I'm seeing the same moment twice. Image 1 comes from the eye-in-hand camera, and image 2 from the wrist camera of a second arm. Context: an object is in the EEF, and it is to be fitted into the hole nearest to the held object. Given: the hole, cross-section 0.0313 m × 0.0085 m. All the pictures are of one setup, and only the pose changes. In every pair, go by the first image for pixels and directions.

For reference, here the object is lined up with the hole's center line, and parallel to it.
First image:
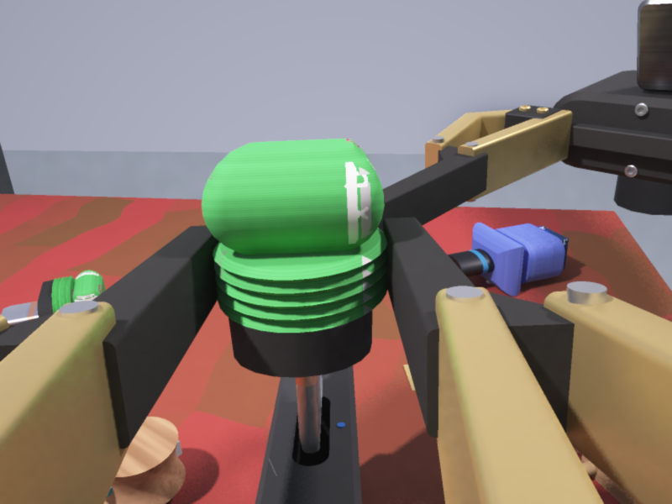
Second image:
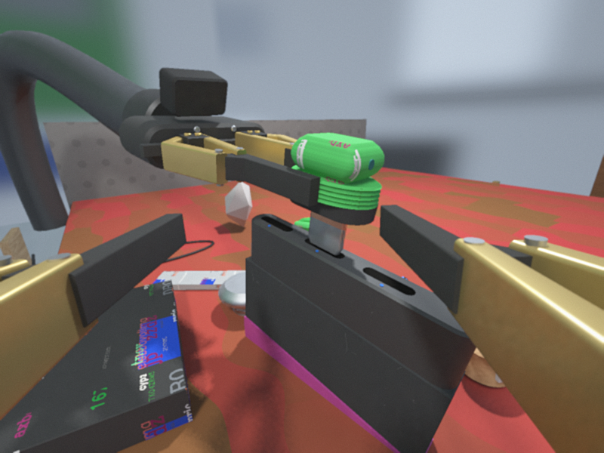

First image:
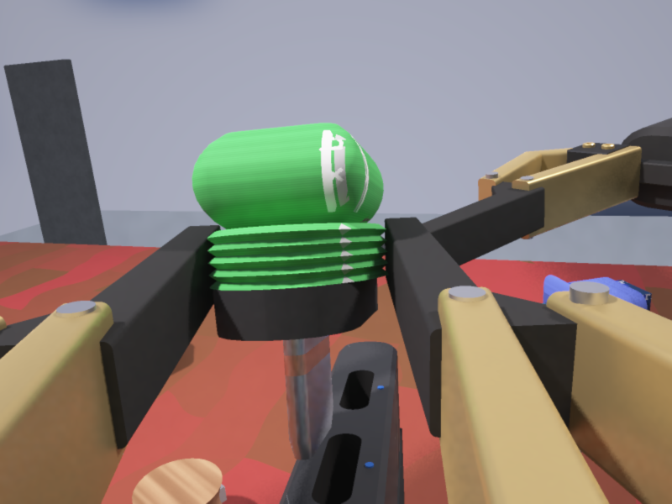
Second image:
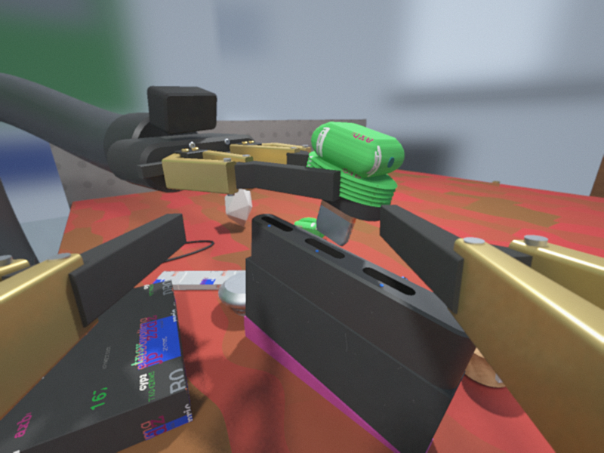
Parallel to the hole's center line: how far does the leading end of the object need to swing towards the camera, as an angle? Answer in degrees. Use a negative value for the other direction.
-8
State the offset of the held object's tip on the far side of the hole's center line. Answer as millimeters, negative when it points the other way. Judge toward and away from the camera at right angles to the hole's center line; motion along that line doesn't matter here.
0.6
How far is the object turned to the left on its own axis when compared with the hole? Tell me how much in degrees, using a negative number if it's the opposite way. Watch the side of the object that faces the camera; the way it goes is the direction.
3
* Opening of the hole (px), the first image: (338, 465)
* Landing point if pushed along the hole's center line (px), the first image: (315, 465)

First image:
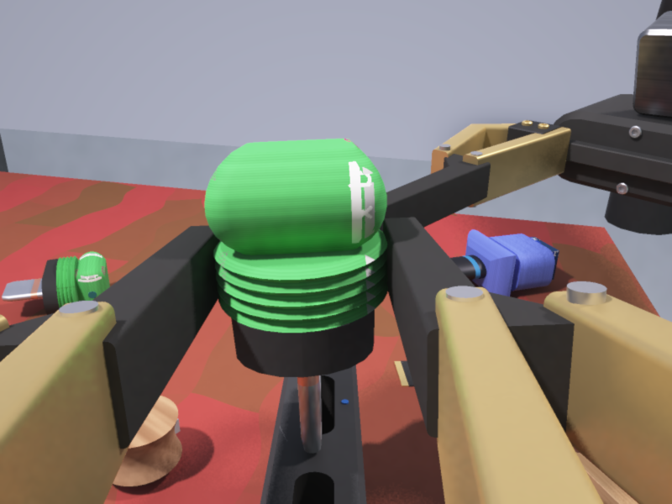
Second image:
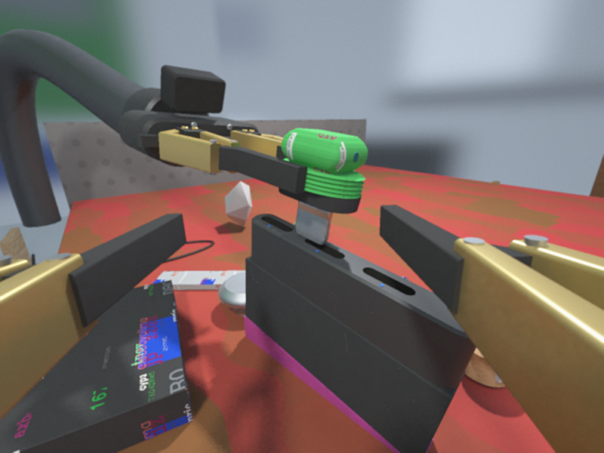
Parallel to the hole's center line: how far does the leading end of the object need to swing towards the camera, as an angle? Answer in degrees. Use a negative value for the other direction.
0
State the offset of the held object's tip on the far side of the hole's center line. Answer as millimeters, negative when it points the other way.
-13.3
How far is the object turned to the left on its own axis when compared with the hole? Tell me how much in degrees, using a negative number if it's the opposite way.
-2
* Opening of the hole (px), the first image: (319, 402)
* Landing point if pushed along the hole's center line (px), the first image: (312, 429)
